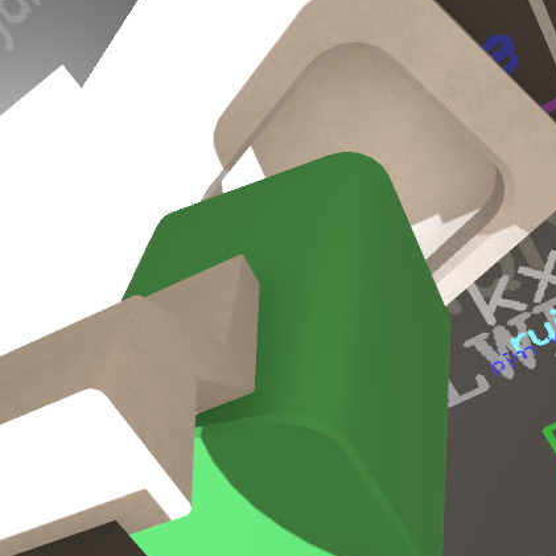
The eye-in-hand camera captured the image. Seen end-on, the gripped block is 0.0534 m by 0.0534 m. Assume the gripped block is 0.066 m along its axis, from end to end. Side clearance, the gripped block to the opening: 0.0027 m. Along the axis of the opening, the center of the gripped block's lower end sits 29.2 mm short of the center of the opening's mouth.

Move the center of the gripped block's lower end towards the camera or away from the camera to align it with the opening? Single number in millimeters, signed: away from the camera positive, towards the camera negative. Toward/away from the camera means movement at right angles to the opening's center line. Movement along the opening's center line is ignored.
-1
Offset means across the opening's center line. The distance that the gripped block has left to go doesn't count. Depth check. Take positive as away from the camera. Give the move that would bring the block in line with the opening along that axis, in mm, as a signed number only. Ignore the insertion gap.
-1
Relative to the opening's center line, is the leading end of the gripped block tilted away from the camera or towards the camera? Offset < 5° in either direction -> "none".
Towards
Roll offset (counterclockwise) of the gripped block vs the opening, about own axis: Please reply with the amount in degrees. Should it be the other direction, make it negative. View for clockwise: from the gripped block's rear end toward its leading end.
-24
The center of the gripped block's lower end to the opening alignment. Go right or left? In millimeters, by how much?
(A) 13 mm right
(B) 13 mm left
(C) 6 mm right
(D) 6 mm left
A
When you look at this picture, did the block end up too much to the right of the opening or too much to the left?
left
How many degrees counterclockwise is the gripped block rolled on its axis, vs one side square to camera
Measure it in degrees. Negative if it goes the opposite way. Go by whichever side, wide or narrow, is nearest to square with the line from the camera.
35
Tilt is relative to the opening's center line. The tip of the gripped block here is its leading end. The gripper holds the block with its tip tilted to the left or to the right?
The tip is tilted to the right.
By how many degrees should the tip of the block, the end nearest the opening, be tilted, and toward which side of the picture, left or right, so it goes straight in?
11° to the left
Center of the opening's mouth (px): (353, 210)
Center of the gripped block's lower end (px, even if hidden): (303, 280)
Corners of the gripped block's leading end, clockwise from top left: (147, 222), (370, 142), (454, 336), (256, 379)
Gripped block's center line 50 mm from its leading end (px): (260, 462)
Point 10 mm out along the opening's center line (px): (356, 227)
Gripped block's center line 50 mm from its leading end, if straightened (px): (311, 430)
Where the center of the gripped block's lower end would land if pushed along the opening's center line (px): (301, 222)
